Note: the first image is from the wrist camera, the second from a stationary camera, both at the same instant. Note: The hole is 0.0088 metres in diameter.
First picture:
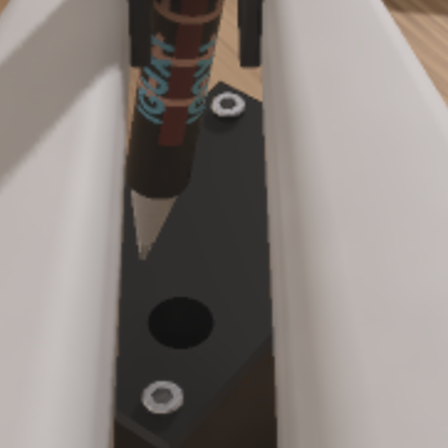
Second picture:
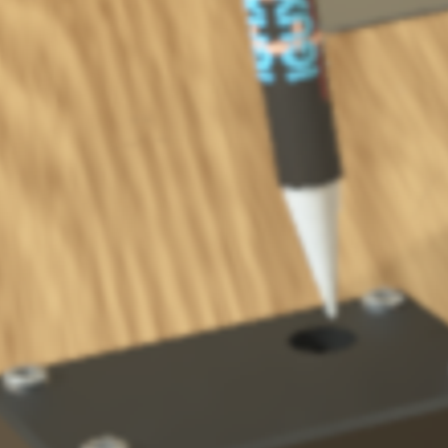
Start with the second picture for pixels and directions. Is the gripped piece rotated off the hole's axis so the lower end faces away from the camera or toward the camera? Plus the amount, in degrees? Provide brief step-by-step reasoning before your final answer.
If it were straight, the gripped piece would be seen about 68° from end-on
It's seen about 72° from end-on
Its tail end leans 72 - 68 = 4° away from the camera, so its lower end points toward the camera
So: toward, 4°
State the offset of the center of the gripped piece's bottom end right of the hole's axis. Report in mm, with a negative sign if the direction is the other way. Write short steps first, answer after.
Lower end at (333, 314), hole at (322, 339)
Gap along the axis ≈ 6.7 mm
Pushed straight in, it lands at (335, 364)
Its miss has a component of 11.9 px right
Scale that way ≈ 8.1 px/mm
Offset = 11.9 / 8.1 = 1.5 mm
So: +1.5
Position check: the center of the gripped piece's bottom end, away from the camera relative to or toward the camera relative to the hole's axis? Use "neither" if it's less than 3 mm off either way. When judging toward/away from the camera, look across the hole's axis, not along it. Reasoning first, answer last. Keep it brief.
The second picture: lower end at (333, 314), hole at (322, 339)
The first picture: lower end at (142, 257), hole at (180, 322)
Let g be the gap along the axis, d the offset away from the second picture's camera, and s the offset to the right in the second picture
s ≈ 1.5 mm
In the second picture it looks 3.1 mm out along the axis: 0.92 g + 0.39 d = 3.1
In the first picture it looks 9.1 mm out along the axis: 0.58 g - 0.73 d - 0.37 s = 9.1
Solving: g = 6.7 mm, d = -7.9 mm
So: toward
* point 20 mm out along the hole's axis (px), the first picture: (179, 231)
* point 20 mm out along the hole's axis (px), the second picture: (315, 190)
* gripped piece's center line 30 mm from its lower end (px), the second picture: (294, 79)
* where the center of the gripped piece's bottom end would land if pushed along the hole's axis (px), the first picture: (144, 285)
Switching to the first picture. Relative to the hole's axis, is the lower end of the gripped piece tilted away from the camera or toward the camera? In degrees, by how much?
away, 1°
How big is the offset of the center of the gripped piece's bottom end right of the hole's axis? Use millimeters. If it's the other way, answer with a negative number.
-4.8
